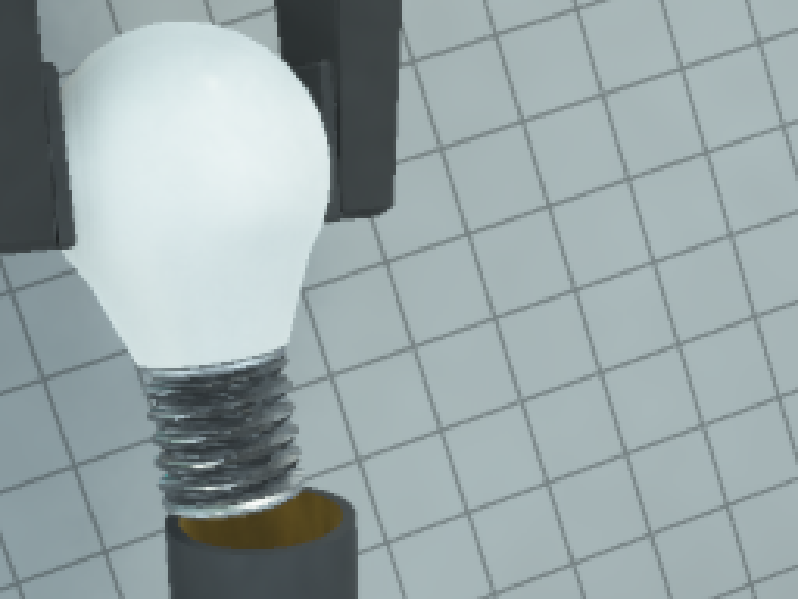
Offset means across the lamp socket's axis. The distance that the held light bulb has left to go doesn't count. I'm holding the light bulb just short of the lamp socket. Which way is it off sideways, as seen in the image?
Left.

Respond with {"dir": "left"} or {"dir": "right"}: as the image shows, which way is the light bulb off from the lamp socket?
{"dir": "left"}

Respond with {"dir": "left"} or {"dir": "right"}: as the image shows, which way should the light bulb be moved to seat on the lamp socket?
{"dir": "right"}

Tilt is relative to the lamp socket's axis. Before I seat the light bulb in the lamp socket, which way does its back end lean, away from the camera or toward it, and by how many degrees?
Away from the camera, by 4 degrees.

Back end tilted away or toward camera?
away

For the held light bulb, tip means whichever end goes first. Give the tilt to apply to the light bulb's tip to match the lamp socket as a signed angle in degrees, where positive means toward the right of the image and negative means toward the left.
-5°
